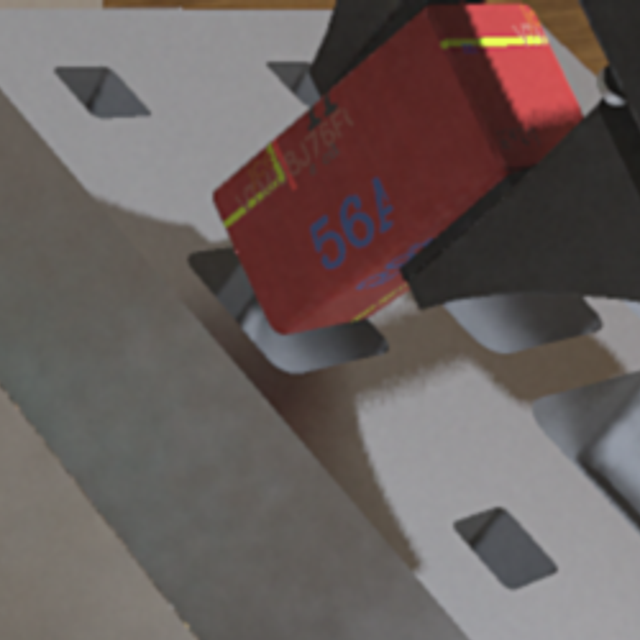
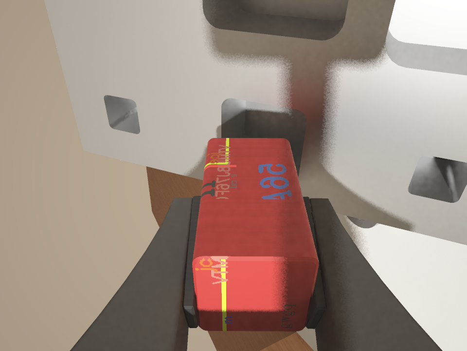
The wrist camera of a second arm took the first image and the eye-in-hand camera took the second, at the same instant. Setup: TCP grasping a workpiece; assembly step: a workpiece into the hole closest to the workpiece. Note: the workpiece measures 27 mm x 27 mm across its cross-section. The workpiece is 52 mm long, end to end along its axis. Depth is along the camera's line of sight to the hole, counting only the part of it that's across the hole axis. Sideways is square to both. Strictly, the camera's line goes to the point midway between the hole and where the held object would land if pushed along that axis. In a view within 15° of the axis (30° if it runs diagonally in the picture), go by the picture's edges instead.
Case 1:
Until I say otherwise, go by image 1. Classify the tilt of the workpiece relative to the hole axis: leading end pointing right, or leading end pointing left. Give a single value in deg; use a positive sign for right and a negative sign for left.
-18
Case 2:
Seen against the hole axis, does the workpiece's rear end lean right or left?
Right
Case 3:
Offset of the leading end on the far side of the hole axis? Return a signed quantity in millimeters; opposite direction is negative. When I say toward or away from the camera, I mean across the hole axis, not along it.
-4.4
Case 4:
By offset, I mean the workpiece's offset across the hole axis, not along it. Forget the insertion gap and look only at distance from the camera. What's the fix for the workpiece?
Move it away from the camera.
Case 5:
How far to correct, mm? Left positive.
-3.7 mm
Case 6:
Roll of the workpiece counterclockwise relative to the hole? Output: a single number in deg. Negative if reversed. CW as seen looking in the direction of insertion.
1
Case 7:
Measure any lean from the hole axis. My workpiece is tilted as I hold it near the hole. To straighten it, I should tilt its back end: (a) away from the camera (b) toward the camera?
a
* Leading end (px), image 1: (292, 256)
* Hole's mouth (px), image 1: (289, 303)
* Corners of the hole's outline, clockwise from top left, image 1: (178, 254), (295, 238), (397, 351), (283, 376)
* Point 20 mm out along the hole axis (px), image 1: (343, 213)
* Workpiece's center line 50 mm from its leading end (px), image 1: (510, 89)
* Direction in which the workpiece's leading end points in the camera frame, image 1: [-0.59, 0.33, 0.73]
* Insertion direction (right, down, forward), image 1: [-0.41, 0.63, 0.66]
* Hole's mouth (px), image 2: (260, 143)
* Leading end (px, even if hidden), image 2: (247, 171)
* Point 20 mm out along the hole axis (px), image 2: (241, 172)
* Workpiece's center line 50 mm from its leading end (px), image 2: (253, 293)
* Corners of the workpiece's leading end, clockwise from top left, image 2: (209, 138), (288, 138), (281, 200), (211, 199)
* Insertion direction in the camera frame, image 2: [0.36, -0.54, 0.77]
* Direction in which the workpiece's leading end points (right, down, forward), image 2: [0.01, -0.58, 0.82]
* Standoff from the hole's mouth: 10.7 mm
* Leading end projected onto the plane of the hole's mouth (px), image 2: (257, 155)
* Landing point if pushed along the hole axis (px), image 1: (264, 303)
